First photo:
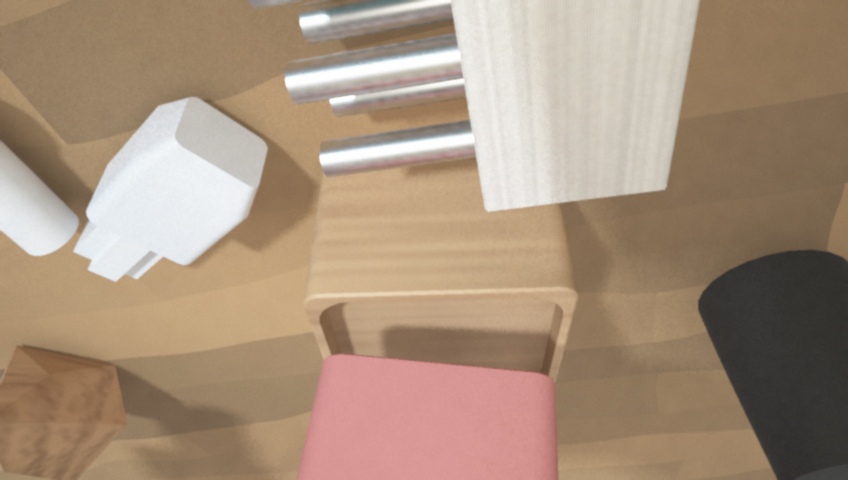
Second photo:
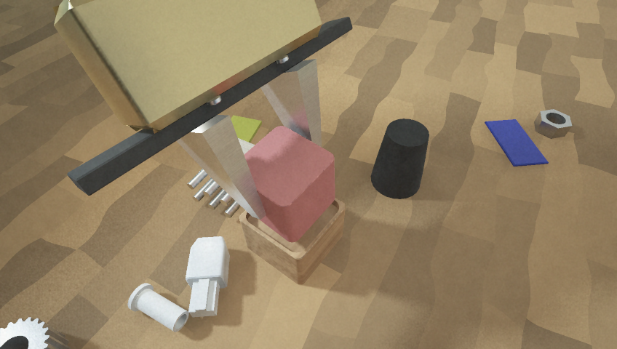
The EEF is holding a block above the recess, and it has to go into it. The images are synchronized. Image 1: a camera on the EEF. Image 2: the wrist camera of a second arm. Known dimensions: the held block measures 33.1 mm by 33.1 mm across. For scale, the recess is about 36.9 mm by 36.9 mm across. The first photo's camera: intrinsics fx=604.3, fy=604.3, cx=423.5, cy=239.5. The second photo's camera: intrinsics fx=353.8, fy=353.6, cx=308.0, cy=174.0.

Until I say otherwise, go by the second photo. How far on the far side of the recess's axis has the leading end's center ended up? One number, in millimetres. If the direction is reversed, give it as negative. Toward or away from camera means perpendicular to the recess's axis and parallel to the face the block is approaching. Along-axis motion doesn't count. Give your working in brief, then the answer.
The second photo: leading end at (290, 202), recess at (292, 211)
The first photo: leading end at (436, 409), recess at (442, 359)
Let g be the gap along the axis, d the offset away from the second photo's camera, and s the offset to the right in the second photo
s ≈ -0.8 mm
In the second photo it looks 4.5 mm out along the axis: 0.59 g + 0.81 d = 4.5
In the first photo it looks 7.7 mm out along the axis: 0.89 g - 0.32 d + 0.34 s = 7.7
Solving: g = 8.7 mm, d = -0.8 mm
=> -0.8
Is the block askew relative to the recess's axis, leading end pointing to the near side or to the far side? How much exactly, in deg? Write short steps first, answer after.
Leading end at (290, 202)
30 mm back along its center line: (282, 163)
If it were straight, that would be at (286, 159)
The difference has a component of 4.1 px to the near side
At about 1.7 px/mm, that's 4.1 / 1.7 = 2.4 mm
Its rear end leans asin(2.4 / 30) = 5° that way, so its leading end points to the far side
=> far side, 5°
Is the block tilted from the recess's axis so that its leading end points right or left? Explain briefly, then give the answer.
Leading end at (290, 202)
30 mm back along its center line: (282, 163)
If it were straight, that would be at (286, 159)
The difference has a component of 4.8 px left
At about 2.37 px/mm, that's 4.8 / 2.37 = 2.0 mm
Its rear end leans asin(2.0 / 30) = 4° that way, so its leading end points right
=> right
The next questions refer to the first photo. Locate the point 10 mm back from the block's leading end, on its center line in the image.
(430, 473)
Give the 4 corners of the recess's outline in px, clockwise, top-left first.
(312, 302), (568, 295), (542, 403), (349, 407)
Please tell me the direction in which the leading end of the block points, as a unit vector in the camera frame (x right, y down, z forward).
[0.10, -0.78, 0.62]
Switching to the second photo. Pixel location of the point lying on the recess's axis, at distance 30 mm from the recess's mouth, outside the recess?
(289, 171)
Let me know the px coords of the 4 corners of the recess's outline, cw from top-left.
(241, 217), (287, 173), (343, 205), (299, 256)
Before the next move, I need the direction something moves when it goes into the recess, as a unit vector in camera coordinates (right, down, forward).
[0.01, 0.67, 0.75]
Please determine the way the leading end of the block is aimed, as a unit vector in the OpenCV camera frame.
[0.07, 0.60, 0.80]
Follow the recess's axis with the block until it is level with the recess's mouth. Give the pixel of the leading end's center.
(291, 212)
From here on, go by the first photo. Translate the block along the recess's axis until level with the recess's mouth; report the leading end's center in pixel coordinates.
(435, 359)
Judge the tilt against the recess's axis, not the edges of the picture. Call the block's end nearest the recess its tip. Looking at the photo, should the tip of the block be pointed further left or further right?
It should be pointed further left.
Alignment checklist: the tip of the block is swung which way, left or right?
right
